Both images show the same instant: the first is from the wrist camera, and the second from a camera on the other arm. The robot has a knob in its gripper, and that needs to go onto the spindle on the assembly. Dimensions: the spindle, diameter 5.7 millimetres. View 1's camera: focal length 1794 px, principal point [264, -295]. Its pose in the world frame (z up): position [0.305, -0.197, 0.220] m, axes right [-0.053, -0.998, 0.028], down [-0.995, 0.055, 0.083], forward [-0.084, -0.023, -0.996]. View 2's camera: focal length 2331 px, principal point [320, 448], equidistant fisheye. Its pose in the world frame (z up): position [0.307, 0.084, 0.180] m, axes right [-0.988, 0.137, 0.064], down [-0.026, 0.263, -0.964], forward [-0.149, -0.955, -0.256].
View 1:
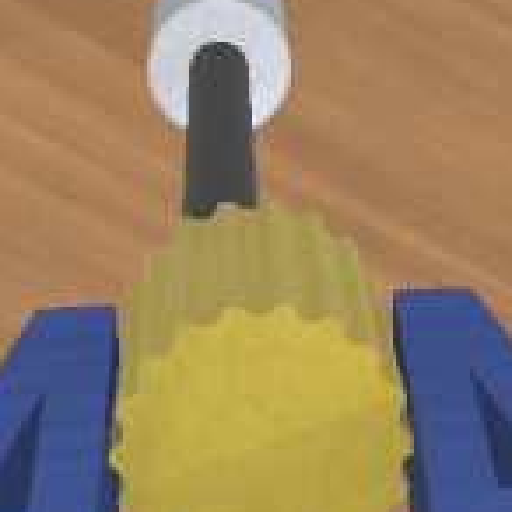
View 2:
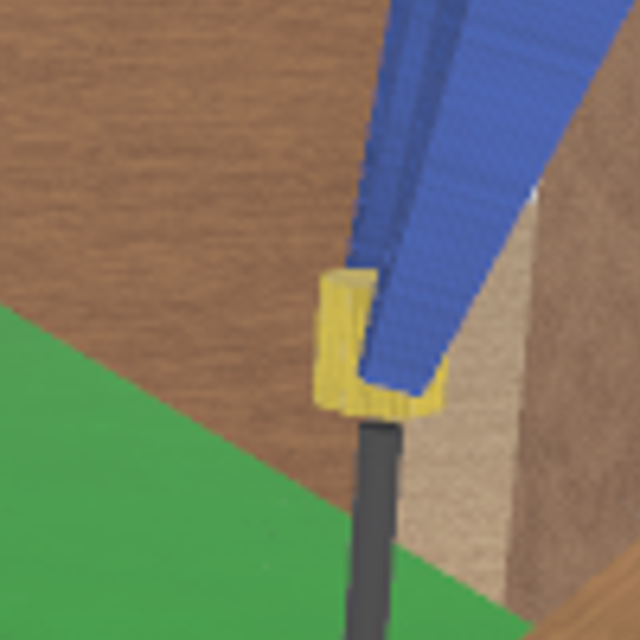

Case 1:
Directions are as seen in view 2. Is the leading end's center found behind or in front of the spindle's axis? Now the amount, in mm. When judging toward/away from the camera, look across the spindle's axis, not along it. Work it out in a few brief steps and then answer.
View 2: leading end at [378, 403], spindle at [381, 425]
View 1: leading end at [252, 326], spindle at [221, 315]
Let g be the gap along the axis, d the offset away from view 2's camera, and s the offset to the right in view 2
s ≈ -0.5 mm
In view 2 it looks 2.8 mm out along the axis: 0.97 g + 0.25 d = 2.8
In view 1 it looks 1.9 mm across the axis (right is positive): 0.99 d - 0.13 s = 1.9
Solving: g = 2.4 mm, d = 1.9 mm
Answer: 1.9 mm behind
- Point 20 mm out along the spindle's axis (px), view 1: [223, 474]
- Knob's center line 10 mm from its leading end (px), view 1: [258, 401]
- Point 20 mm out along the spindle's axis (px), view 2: [392, 268]
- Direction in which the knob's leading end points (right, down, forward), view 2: [-0.06, 0.97, 0.24]
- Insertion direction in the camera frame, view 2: [-0.06, 0.96, 0.26]
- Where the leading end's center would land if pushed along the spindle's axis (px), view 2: [377, 421]
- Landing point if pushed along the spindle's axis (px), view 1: [251, 310]
